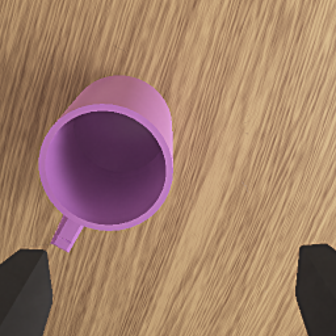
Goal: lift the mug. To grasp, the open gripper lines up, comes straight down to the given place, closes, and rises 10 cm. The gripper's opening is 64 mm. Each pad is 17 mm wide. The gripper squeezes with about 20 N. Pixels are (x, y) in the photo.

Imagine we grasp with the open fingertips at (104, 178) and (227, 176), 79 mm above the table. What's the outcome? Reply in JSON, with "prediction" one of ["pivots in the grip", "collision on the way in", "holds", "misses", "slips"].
{"prediction": "holds"}
